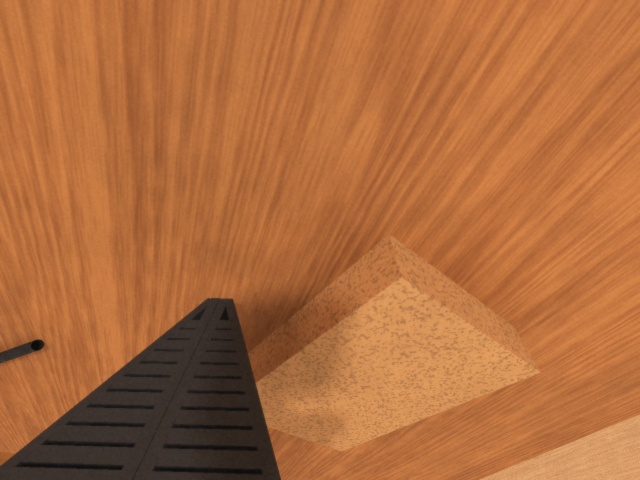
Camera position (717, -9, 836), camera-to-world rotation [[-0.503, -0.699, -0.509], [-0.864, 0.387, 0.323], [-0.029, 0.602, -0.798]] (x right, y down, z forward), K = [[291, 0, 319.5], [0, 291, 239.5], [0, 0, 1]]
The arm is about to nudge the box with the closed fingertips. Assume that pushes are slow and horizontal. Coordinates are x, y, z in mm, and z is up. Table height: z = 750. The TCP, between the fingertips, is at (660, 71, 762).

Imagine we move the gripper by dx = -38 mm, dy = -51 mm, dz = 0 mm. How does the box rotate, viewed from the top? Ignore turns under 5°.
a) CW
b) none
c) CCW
a
